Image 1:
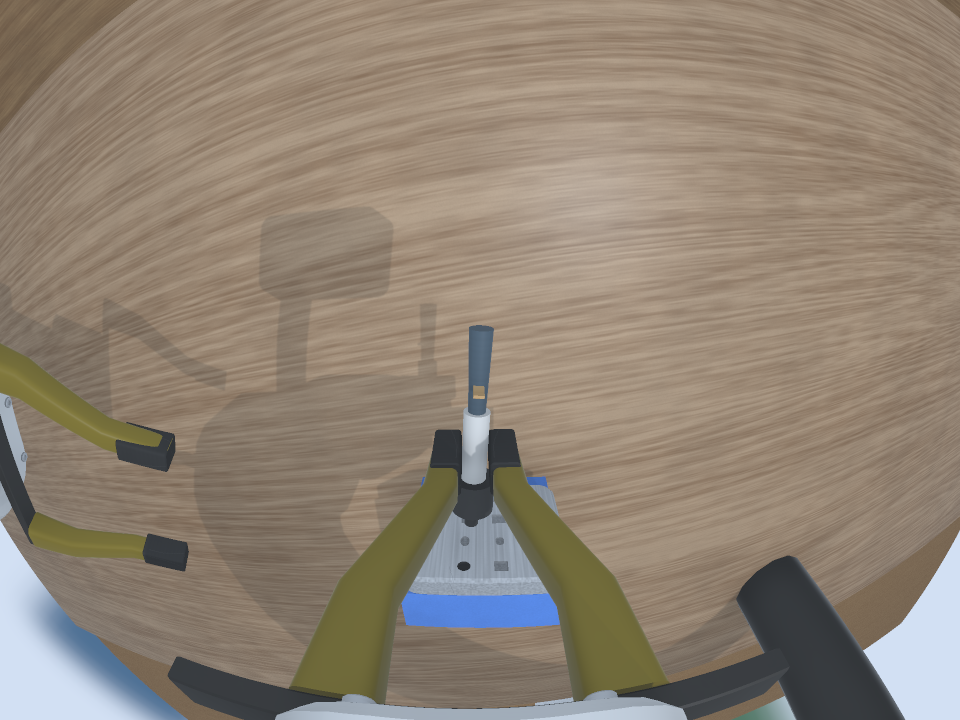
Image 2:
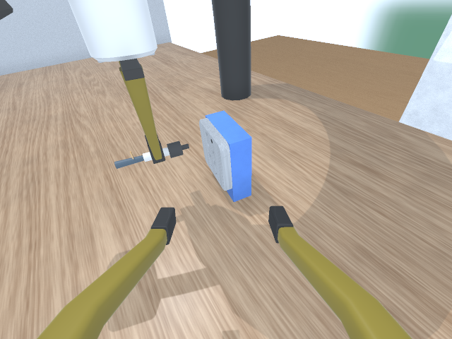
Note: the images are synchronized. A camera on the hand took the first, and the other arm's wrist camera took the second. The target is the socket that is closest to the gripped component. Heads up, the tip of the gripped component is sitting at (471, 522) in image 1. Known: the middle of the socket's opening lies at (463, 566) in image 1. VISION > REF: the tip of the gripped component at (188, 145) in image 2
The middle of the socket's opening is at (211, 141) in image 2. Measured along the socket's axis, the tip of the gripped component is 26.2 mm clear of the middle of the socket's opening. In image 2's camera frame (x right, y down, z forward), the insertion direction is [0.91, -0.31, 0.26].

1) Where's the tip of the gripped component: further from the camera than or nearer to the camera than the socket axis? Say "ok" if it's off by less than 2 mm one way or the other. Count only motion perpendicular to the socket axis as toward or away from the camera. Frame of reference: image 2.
Further

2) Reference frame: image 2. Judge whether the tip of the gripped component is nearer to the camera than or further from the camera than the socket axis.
Further

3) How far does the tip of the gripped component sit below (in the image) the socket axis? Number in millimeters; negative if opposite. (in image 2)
-2.2

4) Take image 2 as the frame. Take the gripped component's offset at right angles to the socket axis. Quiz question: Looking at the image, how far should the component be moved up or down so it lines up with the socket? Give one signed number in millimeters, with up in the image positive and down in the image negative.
-2.2 mm

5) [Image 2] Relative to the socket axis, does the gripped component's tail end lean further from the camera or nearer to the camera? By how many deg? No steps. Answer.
Further, 3°

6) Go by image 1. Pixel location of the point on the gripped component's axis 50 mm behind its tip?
(477, 409)

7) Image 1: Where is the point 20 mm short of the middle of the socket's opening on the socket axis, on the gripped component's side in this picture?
(462, 533)

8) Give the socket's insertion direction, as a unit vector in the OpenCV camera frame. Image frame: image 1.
[0.00, 0.94, 0.33]

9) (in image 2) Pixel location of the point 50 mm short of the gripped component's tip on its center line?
(143, 157)

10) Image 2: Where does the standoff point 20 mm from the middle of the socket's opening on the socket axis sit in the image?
(194, 146)

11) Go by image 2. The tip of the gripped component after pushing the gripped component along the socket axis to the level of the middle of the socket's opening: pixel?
(210, 139)

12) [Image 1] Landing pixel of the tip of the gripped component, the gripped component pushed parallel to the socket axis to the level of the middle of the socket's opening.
(472, 566)

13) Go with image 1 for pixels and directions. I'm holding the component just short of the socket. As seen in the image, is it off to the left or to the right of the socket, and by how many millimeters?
To the right, 3.5 mm
